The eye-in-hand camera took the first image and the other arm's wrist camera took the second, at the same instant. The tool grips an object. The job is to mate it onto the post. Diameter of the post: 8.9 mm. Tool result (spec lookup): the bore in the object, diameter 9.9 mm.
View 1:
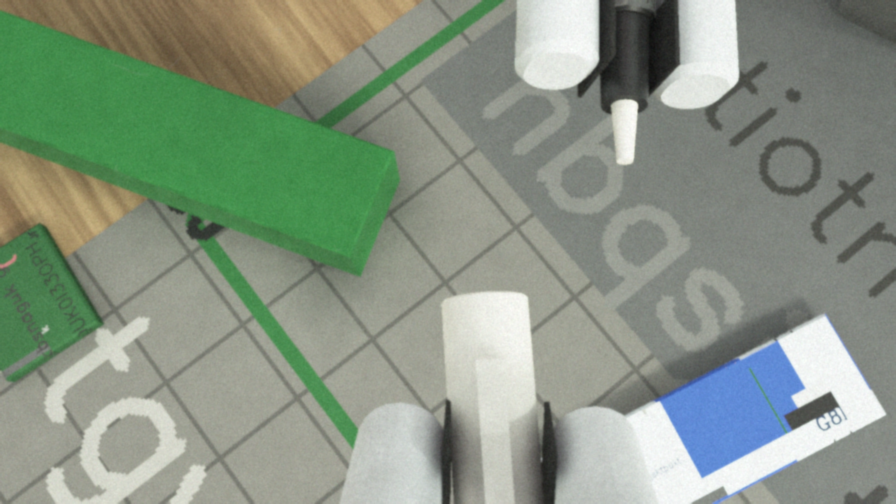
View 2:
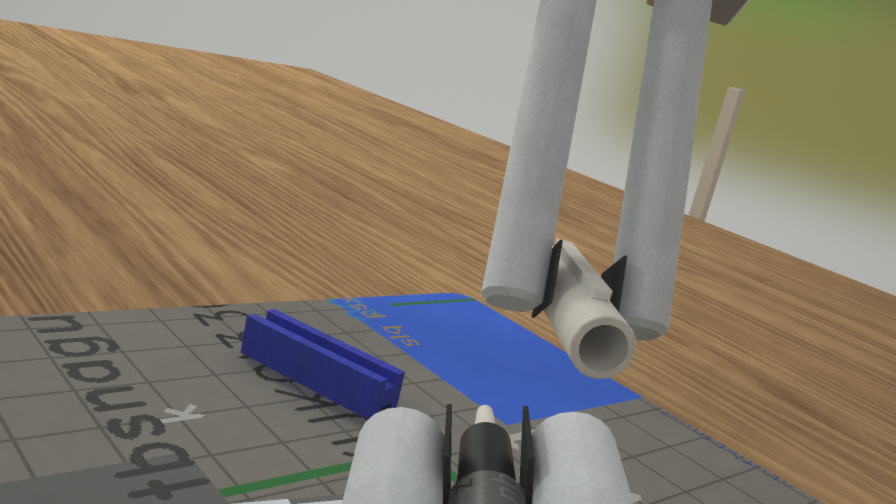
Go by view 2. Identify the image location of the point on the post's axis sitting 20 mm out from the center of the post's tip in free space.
(483, 360)
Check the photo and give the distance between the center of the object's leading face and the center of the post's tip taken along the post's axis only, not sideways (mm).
26.2 mm
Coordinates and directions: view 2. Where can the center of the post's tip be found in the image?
(484, 412)
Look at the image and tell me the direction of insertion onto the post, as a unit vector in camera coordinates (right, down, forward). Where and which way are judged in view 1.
[0.05, -0.96, 0.29]
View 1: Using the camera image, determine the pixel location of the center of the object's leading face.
(484, 299)
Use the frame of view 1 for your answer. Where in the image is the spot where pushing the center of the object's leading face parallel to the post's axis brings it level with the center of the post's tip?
(490, 143)
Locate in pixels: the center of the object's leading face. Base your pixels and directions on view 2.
(603, 348)
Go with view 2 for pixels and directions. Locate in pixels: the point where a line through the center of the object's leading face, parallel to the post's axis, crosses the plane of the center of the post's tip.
(625, 414)
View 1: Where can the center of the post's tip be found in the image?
(624, 161)
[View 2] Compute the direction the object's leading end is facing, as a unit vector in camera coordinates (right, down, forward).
[0.09, 0.28, -0.95]
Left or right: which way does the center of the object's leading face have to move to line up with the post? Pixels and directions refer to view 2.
Left
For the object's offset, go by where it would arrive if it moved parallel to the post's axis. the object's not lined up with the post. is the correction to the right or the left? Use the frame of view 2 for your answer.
to the left
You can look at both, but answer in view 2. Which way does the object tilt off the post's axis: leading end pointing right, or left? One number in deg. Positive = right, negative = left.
7
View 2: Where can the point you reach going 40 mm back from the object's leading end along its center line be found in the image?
(560, 283)
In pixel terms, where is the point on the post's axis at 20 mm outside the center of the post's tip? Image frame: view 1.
(626, 275)
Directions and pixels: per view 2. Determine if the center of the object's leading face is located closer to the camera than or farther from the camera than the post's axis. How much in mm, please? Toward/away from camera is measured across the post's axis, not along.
Farther, 4.6 mm
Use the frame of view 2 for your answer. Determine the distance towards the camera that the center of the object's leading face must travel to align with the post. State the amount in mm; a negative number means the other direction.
4.6
